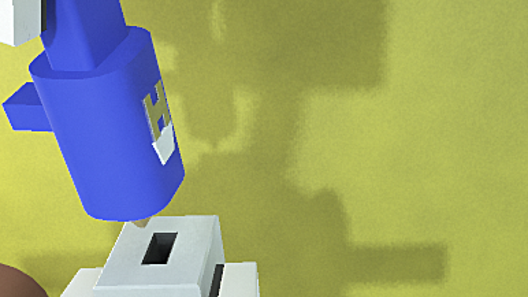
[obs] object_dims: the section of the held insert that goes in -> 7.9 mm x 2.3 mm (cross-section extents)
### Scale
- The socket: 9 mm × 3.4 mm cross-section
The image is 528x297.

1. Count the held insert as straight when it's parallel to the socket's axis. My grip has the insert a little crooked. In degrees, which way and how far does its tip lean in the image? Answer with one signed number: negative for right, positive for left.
-3.8°

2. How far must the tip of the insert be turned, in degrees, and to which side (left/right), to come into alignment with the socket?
3.8 degrees, left

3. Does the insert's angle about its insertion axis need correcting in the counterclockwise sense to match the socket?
Yes.

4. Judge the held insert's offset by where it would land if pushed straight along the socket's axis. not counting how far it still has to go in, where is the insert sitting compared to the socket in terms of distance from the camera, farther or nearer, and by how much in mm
farther, 4.1 mm

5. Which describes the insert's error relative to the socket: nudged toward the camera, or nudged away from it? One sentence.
It's nudged away from the camera.

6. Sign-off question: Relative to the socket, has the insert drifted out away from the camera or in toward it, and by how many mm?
Out away from the camera, 4.1 mm

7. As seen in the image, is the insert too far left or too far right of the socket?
Too far left

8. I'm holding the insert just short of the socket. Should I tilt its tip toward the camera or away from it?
Toward the camera.

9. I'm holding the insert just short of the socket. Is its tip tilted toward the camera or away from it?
Away from the camera.
